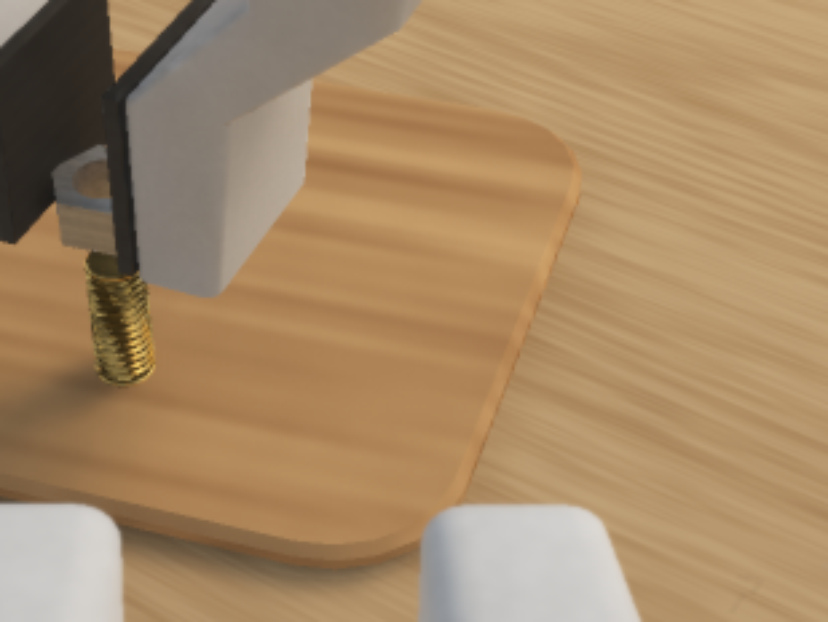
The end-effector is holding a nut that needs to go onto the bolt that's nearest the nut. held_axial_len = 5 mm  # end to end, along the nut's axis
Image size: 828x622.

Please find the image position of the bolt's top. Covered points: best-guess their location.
(114, 259)

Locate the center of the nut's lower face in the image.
(110, 222)

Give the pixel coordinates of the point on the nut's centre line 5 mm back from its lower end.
(105, 179)

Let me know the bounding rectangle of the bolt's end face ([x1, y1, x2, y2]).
[84, 240, 144, 278]

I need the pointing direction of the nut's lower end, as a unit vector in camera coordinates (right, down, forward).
[0.04, 0.85, 0.52]

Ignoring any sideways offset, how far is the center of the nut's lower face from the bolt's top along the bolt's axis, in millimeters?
4.5 mm

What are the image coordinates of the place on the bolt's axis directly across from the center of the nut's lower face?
(110, 222)

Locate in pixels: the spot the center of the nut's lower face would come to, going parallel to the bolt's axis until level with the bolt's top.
(113, 259)

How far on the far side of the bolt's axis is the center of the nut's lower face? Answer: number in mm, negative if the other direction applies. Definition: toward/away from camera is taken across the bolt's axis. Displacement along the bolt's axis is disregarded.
0.0

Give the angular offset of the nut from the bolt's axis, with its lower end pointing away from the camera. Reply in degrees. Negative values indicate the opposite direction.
0.1
